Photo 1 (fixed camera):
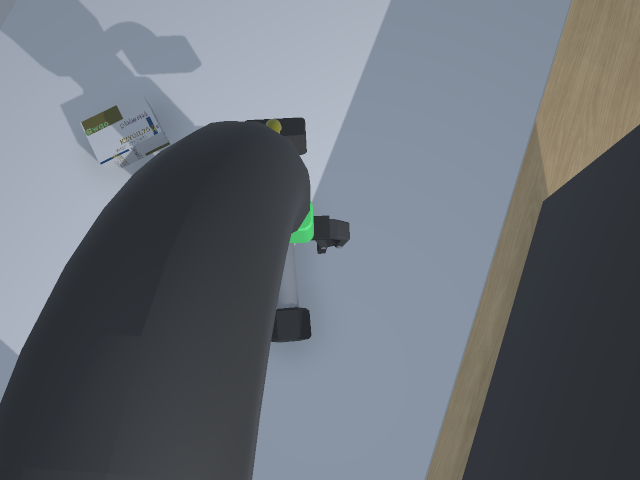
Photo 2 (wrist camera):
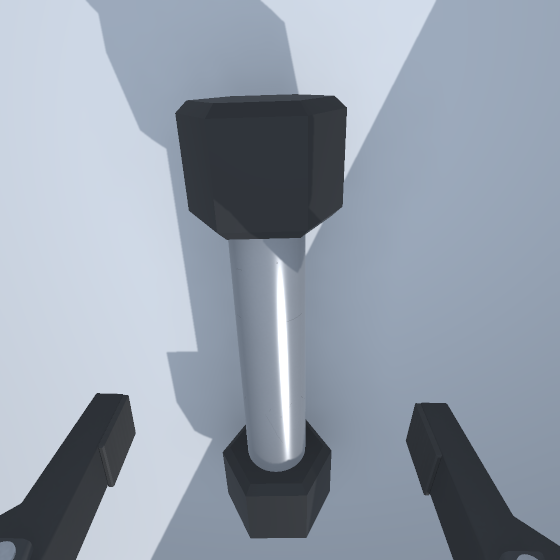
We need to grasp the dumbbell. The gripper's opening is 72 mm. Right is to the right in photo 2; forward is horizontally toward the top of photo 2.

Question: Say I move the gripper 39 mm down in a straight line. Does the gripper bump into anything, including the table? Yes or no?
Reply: No
